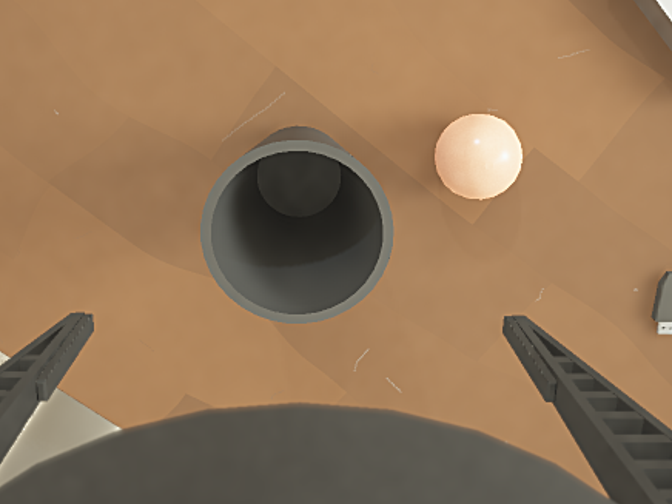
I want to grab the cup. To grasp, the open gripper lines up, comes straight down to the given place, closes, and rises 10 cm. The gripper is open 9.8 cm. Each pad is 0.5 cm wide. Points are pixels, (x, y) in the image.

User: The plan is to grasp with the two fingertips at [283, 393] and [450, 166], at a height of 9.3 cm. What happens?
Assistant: The fingers miss it, and close on air.
